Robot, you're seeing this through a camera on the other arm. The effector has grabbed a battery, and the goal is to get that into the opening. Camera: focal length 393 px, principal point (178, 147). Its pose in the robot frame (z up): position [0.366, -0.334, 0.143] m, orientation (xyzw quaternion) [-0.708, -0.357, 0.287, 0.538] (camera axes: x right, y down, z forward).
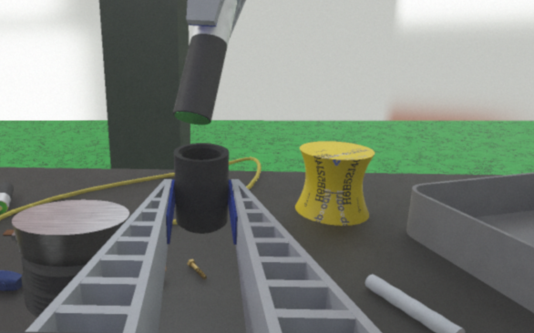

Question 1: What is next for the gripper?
Tilt the battery's rear end 13° left and 33° towards the camera, pivoting on its tip. Shift the battery 3.4 mm right. Then slide it straight in.
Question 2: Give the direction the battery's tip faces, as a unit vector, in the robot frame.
[0.23, -0.46, -0.86]
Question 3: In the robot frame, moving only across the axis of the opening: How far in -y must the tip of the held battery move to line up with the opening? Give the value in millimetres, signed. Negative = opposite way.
-2.9
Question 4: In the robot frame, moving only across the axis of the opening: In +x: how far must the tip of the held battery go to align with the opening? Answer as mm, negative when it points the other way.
1.8
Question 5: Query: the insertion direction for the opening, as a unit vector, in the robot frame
[-0.06, 0.04, -1.00]
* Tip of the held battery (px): (191, 118)
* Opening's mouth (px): (201, 151)
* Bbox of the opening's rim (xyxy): [181, 145, 221, 158]
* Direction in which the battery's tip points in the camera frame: [-0.22, 0.95, -0.22]
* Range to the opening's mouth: 14.7 cm
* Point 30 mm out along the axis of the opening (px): (200, 71)
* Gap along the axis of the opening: 12.9 mm
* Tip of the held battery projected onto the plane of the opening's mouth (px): (192, 152)
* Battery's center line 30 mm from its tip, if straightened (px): (190, 33)
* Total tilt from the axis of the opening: 35°
